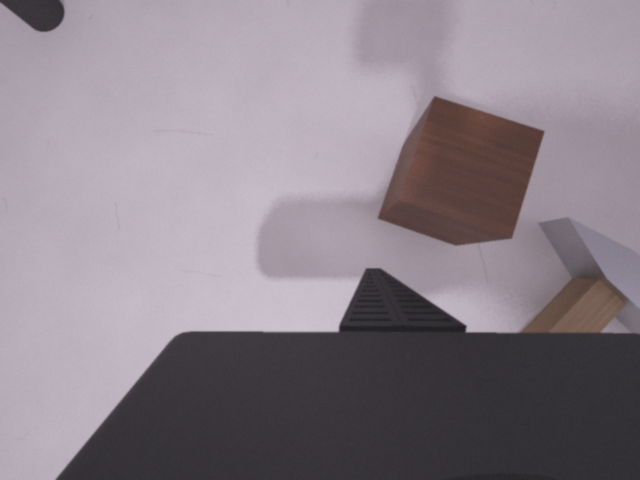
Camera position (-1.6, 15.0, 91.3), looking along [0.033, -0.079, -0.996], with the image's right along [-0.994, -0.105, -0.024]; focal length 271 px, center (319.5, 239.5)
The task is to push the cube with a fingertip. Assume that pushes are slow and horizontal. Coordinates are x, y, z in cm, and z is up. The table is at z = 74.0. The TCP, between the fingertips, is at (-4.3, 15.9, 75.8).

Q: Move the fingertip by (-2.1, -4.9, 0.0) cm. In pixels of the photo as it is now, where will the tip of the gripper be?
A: (415, 201)

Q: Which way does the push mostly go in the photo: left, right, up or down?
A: up

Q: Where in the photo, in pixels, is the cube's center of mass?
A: (446, 182)

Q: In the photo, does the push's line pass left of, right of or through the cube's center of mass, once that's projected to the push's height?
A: Left of it

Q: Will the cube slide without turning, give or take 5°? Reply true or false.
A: false

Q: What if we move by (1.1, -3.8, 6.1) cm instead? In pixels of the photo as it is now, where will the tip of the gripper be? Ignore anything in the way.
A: (381, 183)

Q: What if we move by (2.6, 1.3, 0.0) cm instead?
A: (324, 300)
